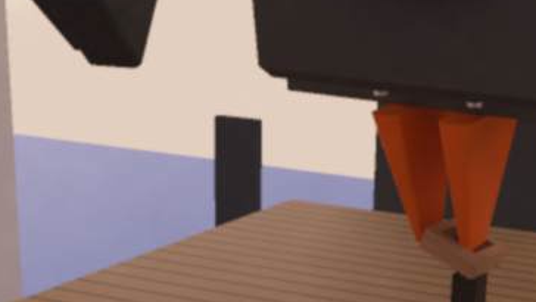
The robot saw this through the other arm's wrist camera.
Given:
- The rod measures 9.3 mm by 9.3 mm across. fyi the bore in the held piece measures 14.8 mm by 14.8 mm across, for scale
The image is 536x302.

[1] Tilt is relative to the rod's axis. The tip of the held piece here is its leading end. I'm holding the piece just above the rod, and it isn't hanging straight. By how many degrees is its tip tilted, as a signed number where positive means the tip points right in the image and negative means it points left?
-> -18°

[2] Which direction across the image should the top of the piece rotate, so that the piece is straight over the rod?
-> Left

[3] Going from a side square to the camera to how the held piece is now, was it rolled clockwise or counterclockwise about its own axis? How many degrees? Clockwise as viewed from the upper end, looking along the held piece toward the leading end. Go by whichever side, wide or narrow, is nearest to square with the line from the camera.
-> Clockwise, 21°

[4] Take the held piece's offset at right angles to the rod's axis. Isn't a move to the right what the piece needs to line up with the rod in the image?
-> Yes

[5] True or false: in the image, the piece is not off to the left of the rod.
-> False

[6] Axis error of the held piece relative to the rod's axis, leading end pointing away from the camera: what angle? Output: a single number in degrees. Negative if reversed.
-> 9

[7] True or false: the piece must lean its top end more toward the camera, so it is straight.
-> False
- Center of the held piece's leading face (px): (459, 256)
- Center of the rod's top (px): (470, 273)
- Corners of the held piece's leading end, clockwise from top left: (417, 246), (449, 235), (500, 266), (470, 280)
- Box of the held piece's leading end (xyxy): [417, 235, 500, 280]
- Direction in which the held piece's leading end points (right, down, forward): [-0.36, 0.85, 0.38]
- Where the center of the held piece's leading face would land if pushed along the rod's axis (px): (458, 271)
